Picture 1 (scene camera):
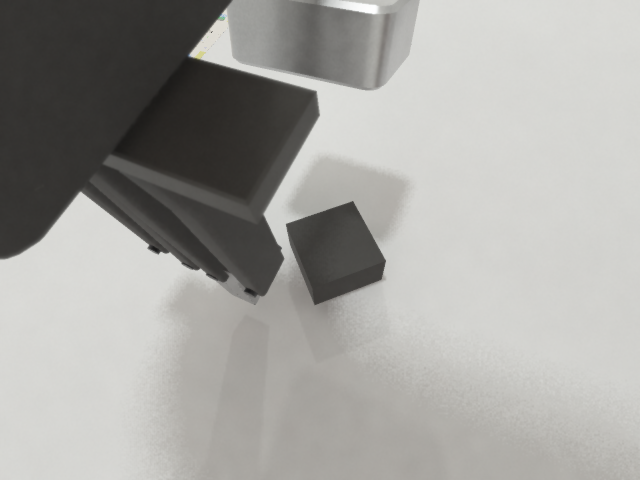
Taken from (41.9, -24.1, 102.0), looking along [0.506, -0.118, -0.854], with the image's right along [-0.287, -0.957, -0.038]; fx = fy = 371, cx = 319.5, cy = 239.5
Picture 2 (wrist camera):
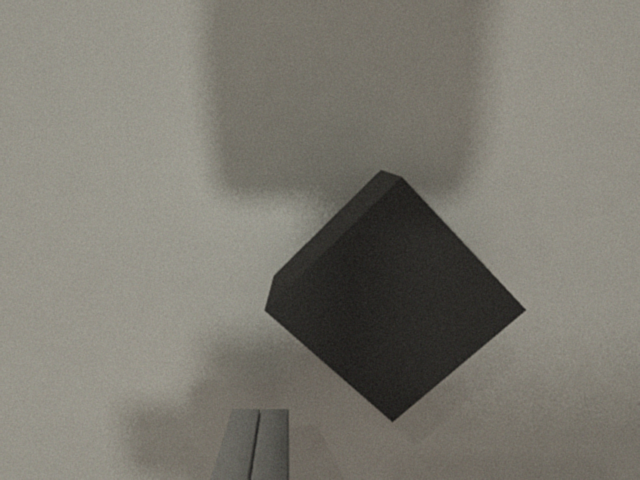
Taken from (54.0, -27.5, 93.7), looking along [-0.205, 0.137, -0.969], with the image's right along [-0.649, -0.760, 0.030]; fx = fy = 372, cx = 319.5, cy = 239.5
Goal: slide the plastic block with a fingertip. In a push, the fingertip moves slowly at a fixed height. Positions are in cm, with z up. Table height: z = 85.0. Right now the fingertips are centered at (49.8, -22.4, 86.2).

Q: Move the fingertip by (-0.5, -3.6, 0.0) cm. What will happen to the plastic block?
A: It slides, and turns counterclockwise by about 30° (seen from above).
